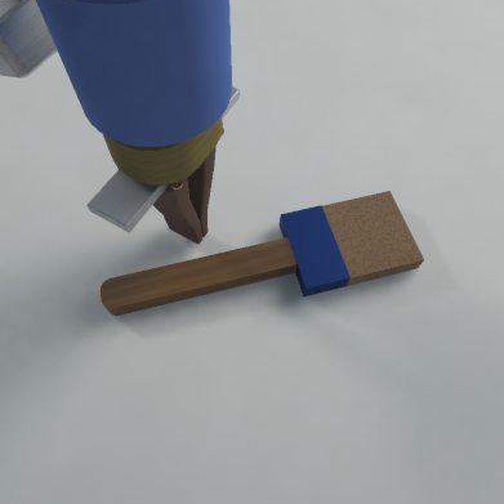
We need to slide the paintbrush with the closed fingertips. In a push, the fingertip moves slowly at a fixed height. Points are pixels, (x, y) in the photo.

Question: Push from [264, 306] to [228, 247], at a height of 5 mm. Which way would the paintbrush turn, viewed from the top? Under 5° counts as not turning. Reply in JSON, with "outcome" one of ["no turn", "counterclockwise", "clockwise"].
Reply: {"outcome": "clockwise"}
